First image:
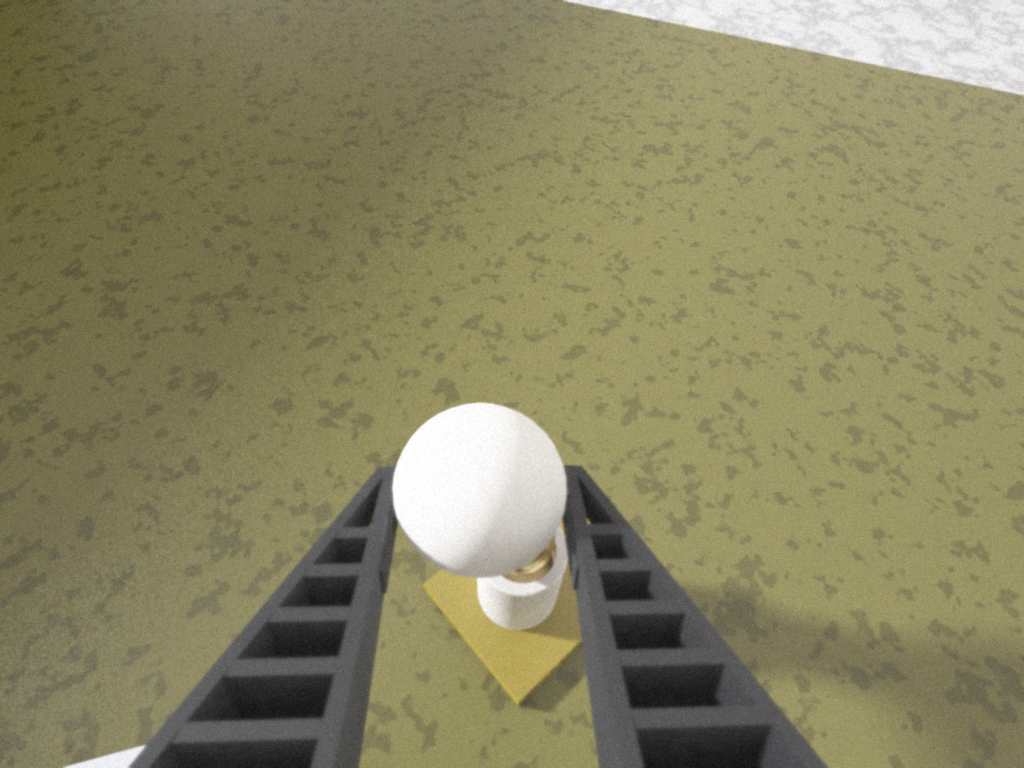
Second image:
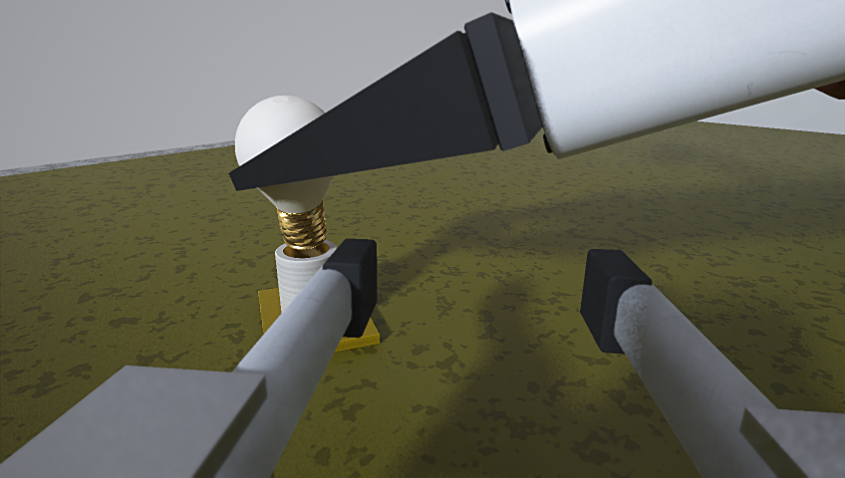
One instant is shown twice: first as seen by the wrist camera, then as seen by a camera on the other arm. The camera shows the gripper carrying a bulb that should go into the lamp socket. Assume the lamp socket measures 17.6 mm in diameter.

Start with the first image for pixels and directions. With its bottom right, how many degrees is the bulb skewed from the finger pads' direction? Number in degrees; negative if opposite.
16

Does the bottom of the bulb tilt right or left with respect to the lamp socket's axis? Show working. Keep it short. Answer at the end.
Bottom at (523, 542)
50 mm back along its center line: (461, 464)
If it were straight, that would be at (536, 436)
The difference has a component of 70.9 px left
At about 5.45 px/mm, that's 70.9 / 5.45 = 13.0 mm
Its back end leans asin(13.0 / 50) = 15° that way, so its bottom points right
=> Right

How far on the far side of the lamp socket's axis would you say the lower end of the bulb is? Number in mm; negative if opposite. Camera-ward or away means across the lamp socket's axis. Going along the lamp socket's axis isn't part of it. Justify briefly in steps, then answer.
The first image: bottom at (523, 542), lamp socket at (522, 549)
The second image: bottom at (305, 236), lamp socket at (306, 249)
Let g be the gap along the axis, d the offset away from the first image's camera, and s the offset to the right in the first image
s ≈ 0.0 mm
In the first image it looks 1.8 mm out along the axis: 0.37 g + 0.93 d = 1.8
In the second image it looks 4.7 mm out along the axis: 0.93 g + 0.26 d + 0.28 s = 4.7
Solving: g = 5.1 mm, d = -0.1 mm
=> -0.1

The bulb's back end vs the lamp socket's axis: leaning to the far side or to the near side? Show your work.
Bottom at (523, 542)
50 mm back along its center line: (461, 464)
If it were straight, that would be at (536, 436)
The difference has a component of 31.7 px to the near side
At about 4.73 px/mm, that's 31.7 / 4.73 = 6.7 mm
Its back end leans asin(6.7 / 50) = 8° that way, so its bottom points to the far side
=> Near side
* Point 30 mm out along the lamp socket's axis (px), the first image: (529, 497)
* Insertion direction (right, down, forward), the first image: [-0.04, 0.59, 0.81]
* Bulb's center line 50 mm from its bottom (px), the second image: (282, 113)
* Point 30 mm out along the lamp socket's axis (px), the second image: (300, 173)
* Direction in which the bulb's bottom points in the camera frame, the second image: [0.00, 0.78, 0.63]
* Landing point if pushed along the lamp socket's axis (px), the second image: (306, 249)
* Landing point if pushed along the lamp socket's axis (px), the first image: (522, 549)
